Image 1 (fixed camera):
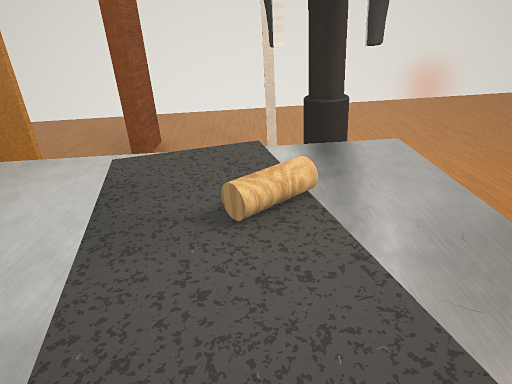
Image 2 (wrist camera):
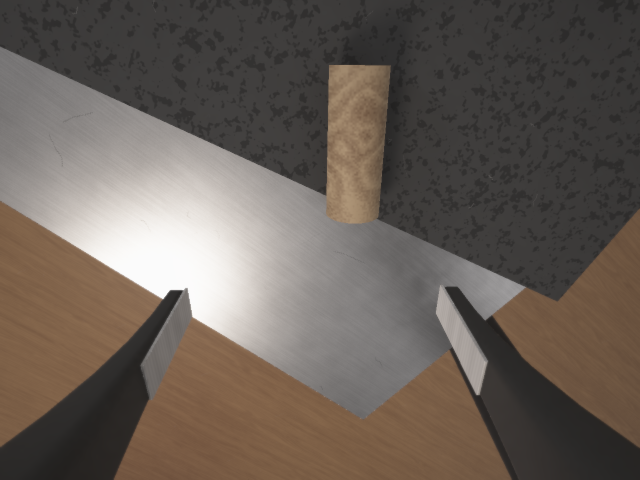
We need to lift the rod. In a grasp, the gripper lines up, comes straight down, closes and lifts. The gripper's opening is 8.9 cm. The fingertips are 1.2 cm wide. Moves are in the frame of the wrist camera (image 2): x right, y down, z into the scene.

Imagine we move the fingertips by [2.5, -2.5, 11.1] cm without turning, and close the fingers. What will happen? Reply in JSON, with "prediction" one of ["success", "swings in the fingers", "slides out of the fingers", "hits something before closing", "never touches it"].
{"prediction": "never touches it"}

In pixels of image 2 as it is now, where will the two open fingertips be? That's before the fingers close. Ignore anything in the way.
[288, 235] and [423, 234]

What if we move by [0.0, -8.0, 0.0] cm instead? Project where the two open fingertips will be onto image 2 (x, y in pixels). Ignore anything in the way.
[190, 78] and [437, 78]

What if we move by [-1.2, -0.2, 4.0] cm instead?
[193, 283] and [384, 281]

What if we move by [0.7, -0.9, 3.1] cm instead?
[231, 270] and [432, 268]

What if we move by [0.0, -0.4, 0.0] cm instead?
[190, 289] and [437, 286]

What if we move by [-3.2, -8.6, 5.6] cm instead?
[164, 113] and [340, 112]

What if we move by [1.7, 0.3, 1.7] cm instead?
[247, 302] and [467, 300]

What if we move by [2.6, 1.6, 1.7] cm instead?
[269, 334] and [488, 331]

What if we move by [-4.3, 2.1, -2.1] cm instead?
[25, 380] and [318, 376]
